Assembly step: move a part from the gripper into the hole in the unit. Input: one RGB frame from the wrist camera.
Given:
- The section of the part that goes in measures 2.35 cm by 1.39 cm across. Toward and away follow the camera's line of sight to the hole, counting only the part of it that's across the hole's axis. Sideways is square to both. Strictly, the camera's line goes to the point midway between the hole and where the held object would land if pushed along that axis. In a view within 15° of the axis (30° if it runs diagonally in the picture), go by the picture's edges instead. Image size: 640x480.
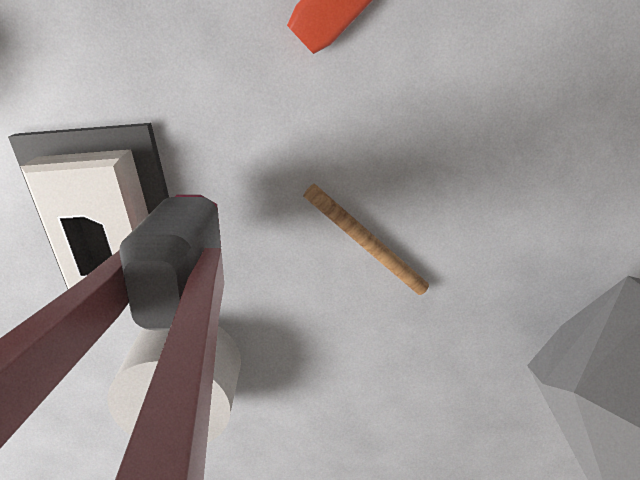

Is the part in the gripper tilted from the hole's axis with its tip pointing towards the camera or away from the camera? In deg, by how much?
away, 3°
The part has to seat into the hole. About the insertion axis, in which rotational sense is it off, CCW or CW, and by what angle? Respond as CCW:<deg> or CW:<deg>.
CW:4
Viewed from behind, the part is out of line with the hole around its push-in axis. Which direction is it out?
Clockwise
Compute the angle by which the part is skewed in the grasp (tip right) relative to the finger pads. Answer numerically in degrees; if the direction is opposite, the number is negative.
0
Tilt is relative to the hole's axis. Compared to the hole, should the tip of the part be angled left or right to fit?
Left.
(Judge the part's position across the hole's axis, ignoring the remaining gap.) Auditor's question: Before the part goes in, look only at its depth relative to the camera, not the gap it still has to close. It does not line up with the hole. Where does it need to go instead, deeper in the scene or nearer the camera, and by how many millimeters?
Deeper in the scene, 33.7 mm
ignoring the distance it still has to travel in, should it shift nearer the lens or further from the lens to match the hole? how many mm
further from the lens, 33.7 mm
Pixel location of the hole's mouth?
x=89, y=246
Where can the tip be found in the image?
x=200, y=225
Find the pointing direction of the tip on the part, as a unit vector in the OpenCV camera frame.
[0.00, -0.39, 0.92]
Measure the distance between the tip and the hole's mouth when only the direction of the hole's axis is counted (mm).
1.1 mm
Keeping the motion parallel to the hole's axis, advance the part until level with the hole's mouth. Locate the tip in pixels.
x=200, y=224
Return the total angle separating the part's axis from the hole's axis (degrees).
4°
